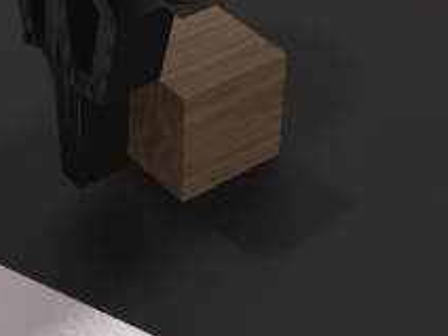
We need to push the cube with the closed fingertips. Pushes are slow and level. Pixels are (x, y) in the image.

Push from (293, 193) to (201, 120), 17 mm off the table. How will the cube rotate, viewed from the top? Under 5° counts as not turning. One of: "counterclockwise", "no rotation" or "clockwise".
no rotation

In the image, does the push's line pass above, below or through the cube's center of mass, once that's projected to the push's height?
Through it

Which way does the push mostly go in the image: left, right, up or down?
left
